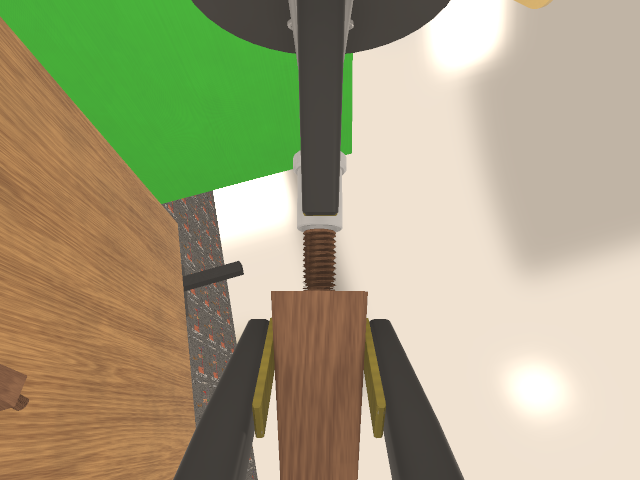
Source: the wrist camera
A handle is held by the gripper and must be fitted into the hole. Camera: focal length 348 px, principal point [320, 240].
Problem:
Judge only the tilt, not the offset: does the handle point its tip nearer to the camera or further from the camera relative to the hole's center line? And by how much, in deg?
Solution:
0°

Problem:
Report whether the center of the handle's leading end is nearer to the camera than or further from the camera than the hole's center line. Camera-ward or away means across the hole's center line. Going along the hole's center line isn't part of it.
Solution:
nearer
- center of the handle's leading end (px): [319, 232]
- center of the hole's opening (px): [319, 229]
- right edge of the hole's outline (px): [337, 229]
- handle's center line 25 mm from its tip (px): [319, 318]
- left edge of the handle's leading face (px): [303, 231]
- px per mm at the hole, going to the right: 3.2
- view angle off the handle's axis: 78°
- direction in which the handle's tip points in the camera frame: [0.00, -0.98, 0.19]
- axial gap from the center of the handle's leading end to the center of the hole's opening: 2.0 mm
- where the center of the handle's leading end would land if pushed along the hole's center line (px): [319, 225]
